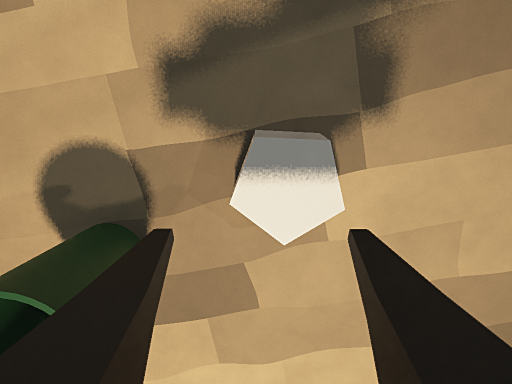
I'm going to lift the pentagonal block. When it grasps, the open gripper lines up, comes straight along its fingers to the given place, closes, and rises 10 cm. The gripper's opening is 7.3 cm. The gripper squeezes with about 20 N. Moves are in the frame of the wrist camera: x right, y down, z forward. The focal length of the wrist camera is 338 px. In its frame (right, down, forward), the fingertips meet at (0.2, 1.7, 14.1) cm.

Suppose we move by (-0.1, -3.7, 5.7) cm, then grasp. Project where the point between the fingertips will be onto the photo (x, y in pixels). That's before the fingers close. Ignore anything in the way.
(256, 157)

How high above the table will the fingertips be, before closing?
4.5 cm

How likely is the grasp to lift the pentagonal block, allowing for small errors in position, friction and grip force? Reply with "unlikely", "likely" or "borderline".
unlikely
